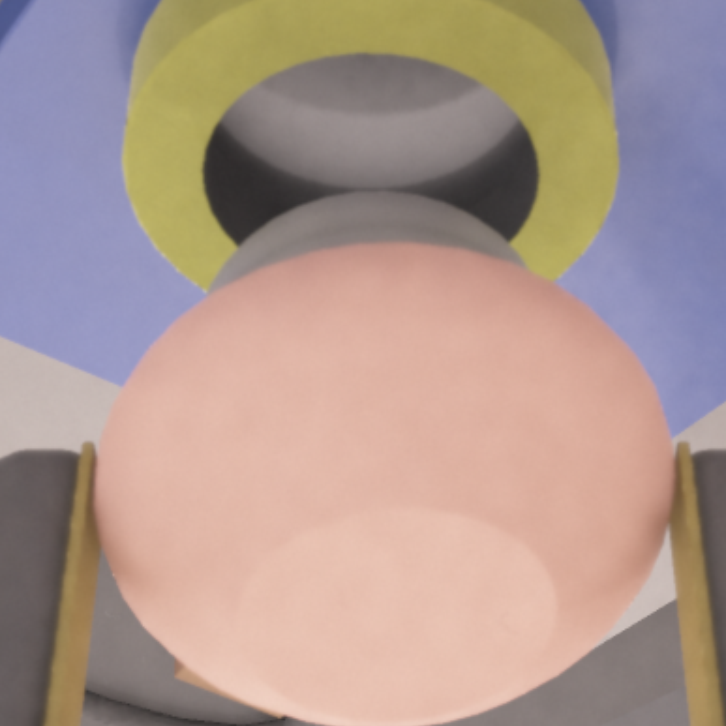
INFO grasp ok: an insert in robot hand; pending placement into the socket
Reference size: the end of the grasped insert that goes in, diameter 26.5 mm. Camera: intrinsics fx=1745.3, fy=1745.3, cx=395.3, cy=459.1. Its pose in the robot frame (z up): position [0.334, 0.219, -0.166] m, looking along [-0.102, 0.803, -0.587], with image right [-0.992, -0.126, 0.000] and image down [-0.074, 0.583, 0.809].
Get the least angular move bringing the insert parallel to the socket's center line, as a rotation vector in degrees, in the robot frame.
[-11, 2, 0]
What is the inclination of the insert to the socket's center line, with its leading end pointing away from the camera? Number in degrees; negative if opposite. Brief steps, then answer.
Leading end at [371, 326]
30 mm back along its center line: [396, 619]
If it were straight, that would be at [367, 668]
The difference has a component of 41.8 px closer to the camera
At about 7.6 px/mm, that's 41.8 / 7.6 = 5.5 mm
Its rear end leans asin(5.5 / 30) = 11° that way, so its leading end points farther from the camera
=> 11
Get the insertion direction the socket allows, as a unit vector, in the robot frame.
[0.00, 0.00, -1.00]
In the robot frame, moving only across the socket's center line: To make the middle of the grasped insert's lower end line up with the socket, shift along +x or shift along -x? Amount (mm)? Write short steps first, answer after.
Move right ≈ -0.1 mm, along [-0.99, -0.11, 0.00]
Move farther from the camera ≈ -3.2 mm, along [-0.11, 0.99, 0.00]
x: -0.1 × -0.99 + -3.2 × -0.11 = 0.5 mm
=> +x, 0.5 mm
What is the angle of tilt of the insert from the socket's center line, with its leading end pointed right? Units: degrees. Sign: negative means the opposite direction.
-4
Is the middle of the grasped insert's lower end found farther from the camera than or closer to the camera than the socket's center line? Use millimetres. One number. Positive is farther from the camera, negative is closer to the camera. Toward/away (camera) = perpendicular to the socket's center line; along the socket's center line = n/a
3.2
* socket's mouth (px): [370, 183]
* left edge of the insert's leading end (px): [208, 331]
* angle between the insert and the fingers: 11 degrees
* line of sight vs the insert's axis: 39 degrees
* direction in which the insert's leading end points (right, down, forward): [-0.07, -0.69, 0.72]
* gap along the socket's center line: 12.3 mm
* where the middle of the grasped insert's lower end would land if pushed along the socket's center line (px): [372, 211]
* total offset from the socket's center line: 3.2 mm
